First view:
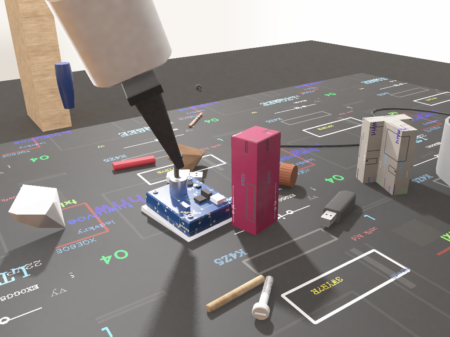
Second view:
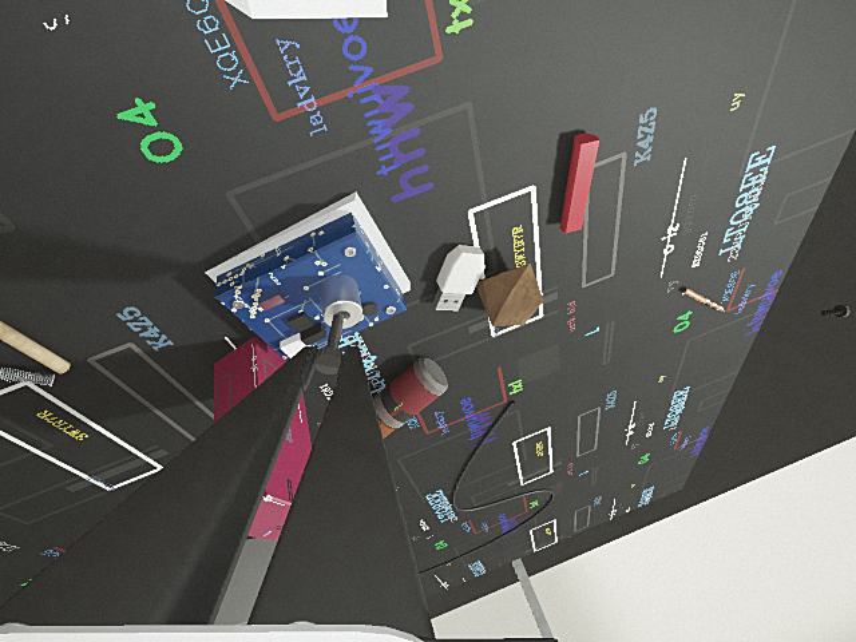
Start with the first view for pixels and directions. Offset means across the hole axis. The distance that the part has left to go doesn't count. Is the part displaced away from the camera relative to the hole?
No

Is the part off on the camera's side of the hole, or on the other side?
the camera's side

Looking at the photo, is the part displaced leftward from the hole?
Yes

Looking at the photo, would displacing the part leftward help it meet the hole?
No

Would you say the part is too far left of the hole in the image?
Yes

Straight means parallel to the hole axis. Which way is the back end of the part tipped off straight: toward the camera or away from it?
The back end is tipped toward the camera.

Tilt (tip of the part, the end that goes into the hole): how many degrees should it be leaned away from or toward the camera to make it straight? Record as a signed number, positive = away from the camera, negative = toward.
-14.2°

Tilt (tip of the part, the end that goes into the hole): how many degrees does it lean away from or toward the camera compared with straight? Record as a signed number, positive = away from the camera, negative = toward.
14.2°
